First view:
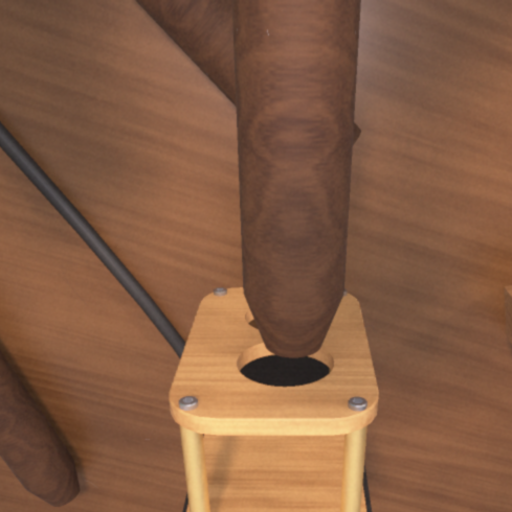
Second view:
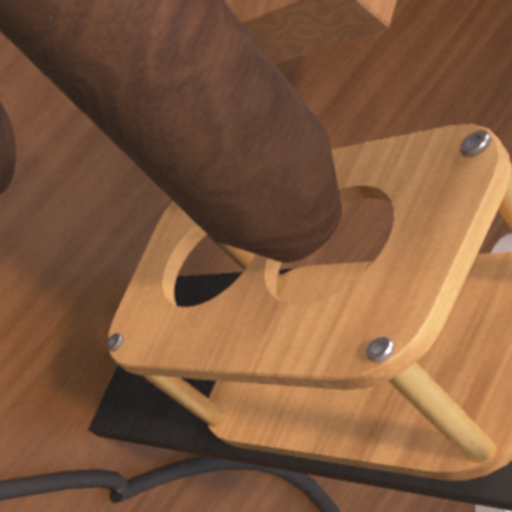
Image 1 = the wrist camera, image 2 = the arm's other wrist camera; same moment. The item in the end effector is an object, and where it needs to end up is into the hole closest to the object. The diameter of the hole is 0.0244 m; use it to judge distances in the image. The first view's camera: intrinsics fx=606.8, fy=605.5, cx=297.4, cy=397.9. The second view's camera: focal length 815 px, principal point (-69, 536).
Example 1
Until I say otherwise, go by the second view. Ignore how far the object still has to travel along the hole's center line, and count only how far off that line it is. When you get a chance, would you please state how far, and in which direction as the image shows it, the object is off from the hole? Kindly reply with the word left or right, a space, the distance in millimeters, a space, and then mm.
left 0.7 mm

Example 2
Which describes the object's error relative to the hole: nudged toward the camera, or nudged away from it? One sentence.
It's nudged away from the camera.

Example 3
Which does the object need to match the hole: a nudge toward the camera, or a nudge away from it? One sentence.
It needs a nudge toward the camera.
